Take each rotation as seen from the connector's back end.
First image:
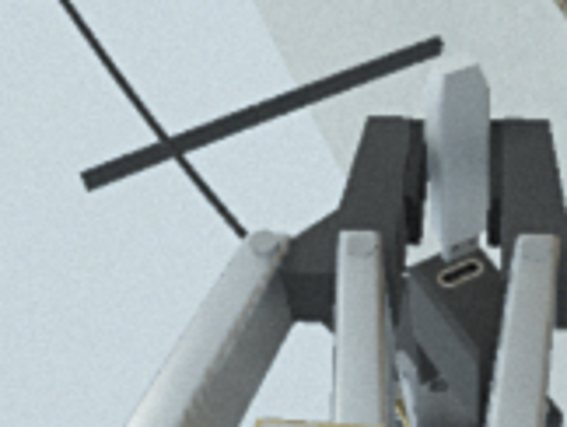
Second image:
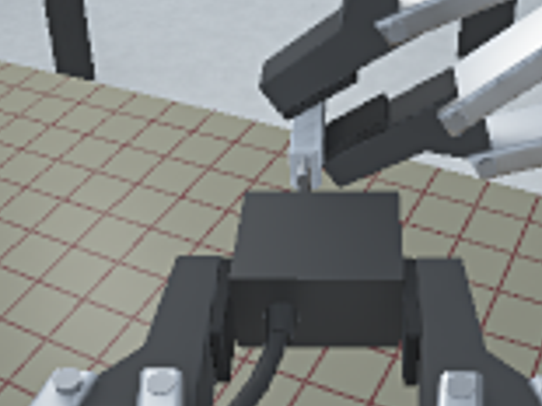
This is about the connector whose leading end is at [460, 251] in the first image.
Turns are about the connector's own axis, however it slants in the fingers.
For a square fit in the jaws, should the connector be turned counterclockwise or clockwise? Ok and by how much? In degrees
31.0° clockwise
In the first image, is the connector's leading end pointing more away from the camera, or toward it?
away
